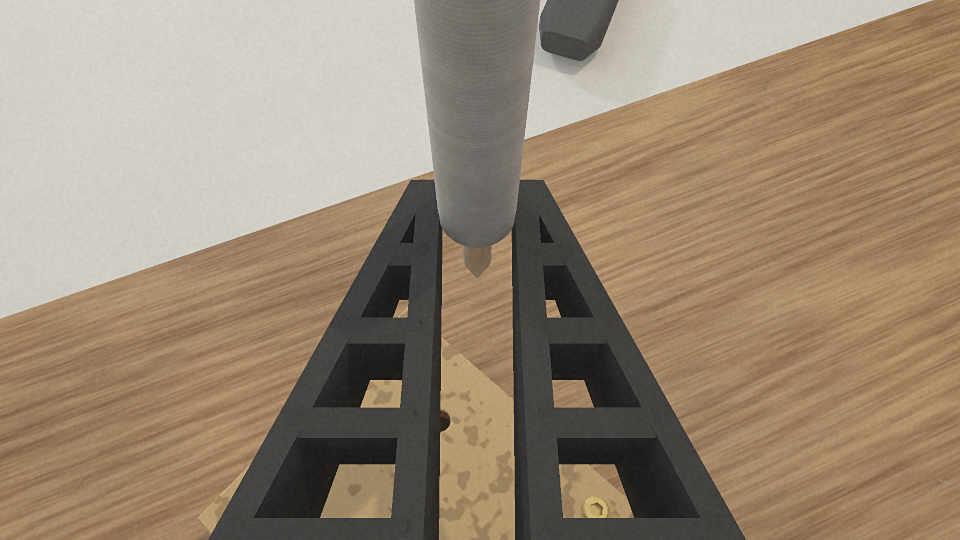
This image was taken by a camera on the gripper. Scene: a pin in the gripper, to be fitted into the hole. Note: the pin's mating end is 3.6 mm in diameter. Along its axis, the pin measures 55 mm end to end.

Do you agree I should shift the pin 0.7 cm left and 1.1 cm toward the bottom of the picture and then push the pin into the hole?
Yes. It's already straight, so go ahead.

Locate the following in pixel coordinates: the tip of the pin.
[477, 275]

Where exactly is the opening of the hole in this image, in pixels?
[439, 420]

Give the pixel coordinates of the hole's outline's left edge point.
[429, 420]

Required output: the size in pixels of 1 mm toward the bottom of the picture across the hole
5.3

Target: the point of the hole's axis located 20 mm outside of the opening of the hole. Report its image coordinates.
[433, 397]

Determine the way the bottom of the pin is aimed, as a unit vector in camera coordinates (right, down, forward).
[0.00, 0.42, 0.91]

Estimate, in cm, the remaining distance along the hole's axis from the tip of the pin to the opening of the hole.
Can't tell exactly from nearly end-on: roughly 3.8 to 5.1 cm. A look from the side would settle it.

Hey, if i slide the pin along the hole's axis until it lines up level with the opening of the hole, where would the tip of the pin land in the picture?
[477, 365]
